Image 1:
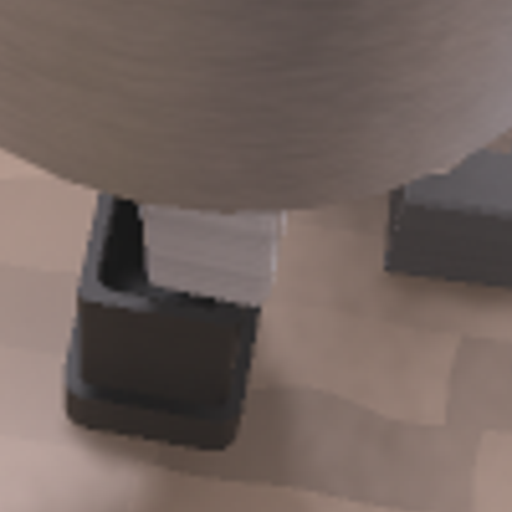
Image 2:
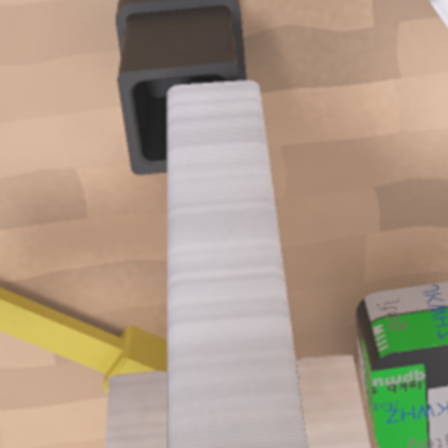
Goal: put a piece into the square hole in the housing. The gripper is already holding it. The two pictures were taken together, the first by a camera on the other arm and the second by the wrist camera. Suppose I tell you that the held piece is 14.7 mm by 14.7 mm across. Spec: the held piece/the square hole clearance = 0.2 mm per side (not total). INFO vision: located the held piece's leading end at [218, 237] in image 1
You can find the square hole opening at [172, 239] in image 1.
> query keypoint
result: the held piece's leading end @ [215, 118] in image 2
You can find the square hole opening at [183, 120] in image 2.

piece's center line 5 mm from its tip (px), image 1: [219, 225]
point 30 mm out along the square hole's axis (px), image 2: [183, 226]
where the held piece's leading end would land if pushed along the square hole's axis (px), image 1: [217, 243]
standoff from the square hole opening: 0.0017 m
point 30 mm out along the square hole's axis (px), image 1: [182, 112]

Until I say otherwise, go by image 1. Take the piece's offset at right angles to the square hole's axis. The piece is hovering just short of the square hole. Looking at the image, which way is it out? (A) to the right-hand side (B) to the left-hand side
A

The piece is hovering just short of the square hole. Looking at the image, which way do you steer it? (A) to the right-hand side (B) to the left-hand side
B
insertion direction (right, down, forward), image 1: [0.02, 0.46, 0.89]
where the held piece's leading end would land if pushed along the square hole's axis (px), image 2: [215, 113]

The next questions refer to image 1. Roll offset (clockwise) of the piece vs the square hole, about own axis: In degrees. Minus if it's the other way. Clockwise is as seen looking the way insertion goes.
+2

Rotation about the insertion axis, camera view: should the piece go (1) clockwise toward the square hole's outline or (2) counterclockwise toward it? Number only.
2
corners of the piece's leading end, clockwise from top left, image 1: [171, 165], [292, 191], [267, 309], [144, 283]
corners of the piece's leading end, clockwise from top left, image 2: [166, 86], [259, 80], [261, 148], [173, 155]

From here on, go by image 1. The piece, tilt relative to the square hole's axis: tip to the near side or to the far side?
far side

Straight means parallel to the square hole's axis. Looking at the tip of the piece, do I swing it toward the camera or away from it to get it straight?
Toward
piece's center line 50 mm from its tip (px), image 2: [233, 389]

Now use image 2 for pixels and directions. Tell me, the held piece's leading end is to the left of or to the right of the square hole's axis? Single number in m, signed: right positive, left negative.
+0.0053

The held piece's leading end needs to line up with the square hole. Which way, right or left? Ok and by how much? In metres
left, 0.0053 m
